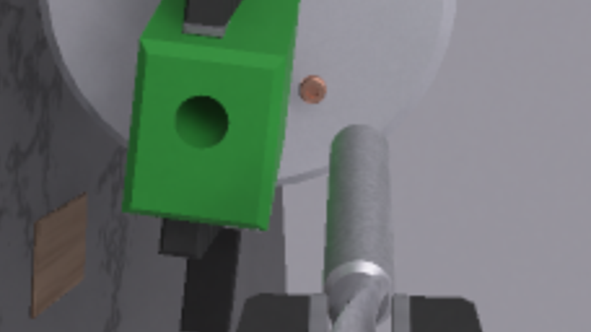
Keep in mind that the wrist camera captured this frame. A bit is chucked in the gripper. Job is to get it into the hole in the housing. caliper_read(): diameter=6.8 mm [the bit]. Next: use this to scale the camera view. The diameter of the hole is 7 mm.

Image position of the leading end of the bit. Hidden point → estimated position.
(359, 149)
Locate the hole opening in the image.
(201, 122)
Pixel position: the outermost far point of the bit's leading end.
(355, 171)
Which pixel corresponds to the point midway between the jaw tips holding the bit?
(359, 308)
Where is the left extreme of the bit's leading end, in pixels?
(336, 144)
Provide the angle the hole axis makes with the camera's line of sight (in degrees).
22.9°
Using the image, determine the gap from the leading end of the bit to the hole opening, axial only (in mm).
17 mm
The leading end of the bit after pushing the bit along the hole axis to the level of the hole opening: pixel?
(362, 93)
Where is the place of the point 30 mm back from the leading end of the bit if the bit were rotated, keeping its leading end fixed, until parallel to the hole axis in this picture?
(353, 283)
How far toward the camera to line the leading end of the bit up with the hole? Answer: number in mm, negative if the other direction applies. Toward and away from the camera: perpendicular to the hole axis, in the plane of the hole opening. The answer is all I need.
-8
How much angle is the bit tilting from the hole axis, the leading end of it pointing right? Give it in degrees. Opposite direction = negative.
-1.5
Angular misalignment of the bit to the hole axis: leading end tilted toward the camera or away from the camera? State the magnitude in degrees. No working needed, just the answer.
Toward, 2.7°
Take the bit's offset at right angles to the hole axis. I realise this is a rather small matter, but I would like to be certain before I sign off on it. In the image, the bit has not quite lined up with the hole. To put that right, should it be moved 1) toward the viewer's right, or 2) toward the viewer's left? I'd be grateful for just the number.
2
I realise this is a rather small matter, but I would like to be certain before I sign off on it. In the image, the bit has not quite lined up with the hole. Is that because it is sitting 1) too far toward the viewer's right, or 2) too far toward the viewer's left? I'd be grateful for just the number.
1
